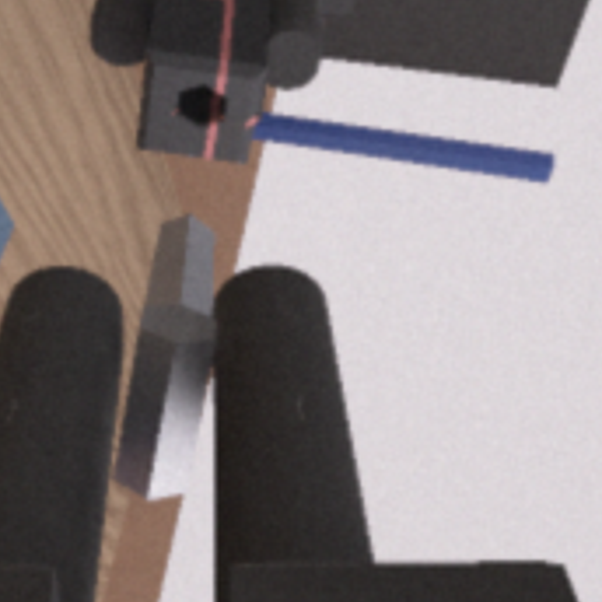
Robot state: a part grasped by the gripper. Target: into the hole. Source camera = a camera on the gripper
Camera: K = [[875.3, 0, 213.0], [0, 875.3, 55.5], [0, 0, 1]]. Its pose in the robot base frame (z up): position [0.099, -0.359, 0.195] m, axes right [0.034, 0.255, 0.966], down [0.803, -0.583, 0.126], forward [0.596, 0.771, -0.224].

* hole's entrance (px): (201, 106)
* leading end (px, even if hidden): (185, 241)
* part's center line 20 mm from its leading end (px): (178, 300)
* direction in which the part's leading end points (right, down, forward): [0.01, -0.14, 0.99]

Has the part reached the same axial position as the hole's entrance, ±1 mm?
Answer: no
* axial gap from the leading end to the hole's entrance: 29.9 mm
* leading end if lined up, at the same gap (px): (185, 241)
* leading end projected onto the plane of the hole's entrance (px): (200, 107)

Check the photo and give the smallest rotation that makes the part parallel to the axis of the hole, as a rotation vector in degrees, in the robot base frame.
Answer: [4, 5, 28]

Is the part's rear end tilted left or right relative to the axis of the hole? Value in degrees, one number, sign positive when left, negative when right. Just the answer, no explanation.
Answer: 0

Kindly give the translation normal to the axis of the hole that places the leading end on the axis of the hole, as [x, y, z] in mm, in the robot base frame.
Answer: [-0.1, 0.0, 0.1]

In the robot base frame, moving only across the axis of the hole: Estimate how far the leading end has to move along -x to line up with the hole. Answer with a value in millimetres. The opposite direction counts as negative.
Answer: 0.1

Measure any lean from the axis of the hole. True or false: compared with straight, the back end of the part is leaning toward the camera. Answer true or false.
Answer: true

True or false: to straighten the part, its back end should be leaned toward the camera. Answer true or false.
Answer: false
